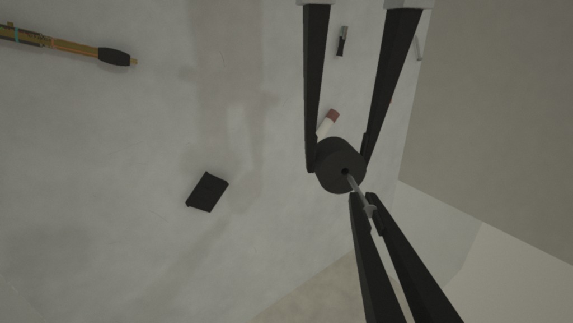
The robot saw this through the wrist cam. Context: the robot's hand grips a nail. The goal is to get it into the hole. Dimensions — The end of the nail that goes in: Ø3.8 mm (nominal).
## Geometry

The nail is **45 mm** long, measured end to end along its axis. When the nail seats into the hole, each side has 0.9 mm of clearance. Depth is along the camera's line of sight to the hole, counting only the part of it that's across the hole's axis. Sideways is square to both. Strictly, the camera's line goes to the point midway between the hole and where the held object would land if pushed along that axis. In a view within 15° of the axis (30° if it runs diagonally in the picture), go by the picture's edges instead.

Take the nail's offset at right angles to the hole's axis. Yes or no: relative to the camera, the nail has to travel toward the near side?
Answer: Yes
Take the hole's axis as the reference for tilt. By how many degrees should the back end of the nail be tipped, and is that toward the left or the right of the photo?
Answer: 3°, toward the right.
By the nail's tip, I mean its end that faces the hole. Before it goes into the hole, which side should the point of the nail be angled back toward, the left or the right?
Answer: It should be angled back toward the left.
